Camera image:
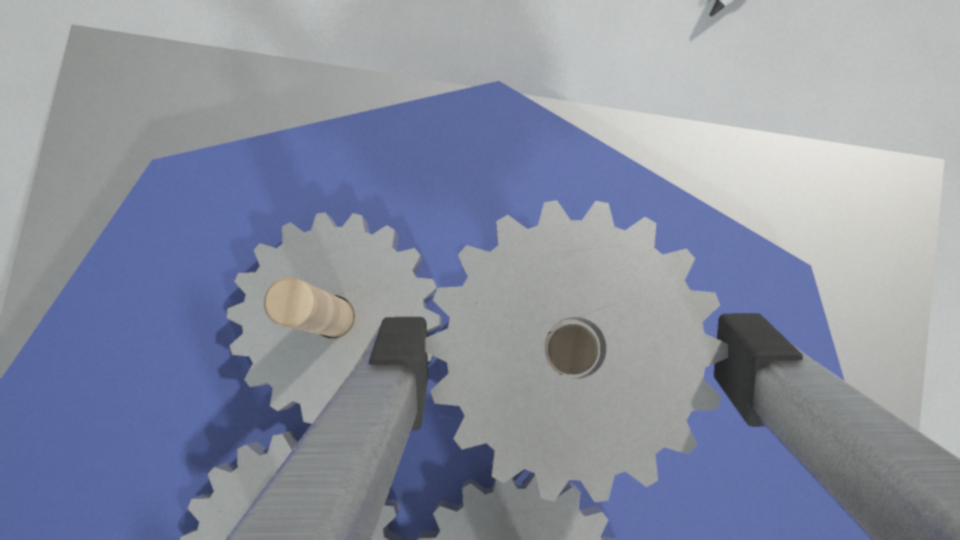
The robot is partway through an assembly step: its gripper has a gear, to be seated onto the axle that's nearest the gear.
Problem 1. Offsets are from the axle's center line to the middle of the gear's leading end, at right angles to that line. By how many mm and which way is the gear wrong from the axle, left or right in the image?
1 mm left

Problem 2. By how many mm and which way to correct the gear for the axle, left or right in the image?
1 mm right
